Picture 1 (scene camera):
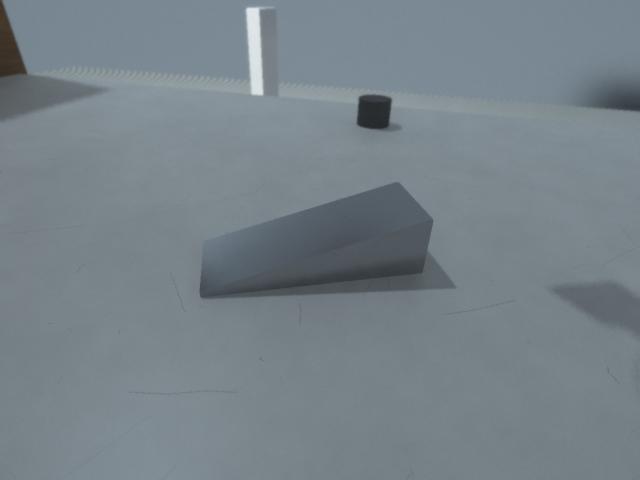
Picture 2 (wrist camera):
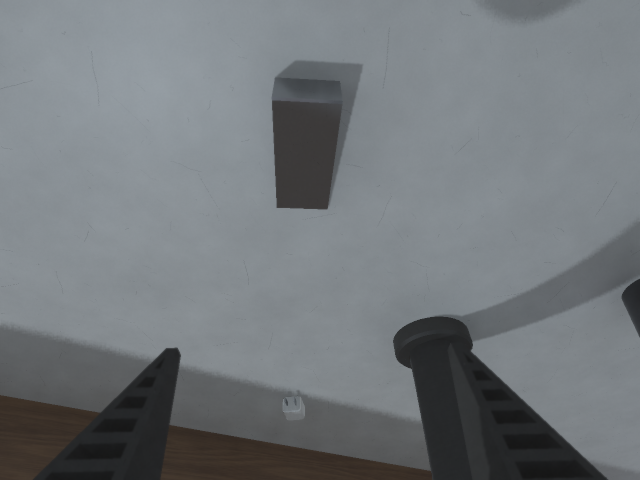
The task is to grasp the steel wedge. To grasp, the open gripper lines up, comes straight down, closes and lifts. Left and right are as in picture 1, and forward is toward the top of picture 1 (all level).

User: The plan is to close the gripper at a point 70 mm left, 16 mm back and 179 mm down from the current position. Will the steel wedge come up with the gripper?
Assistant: No
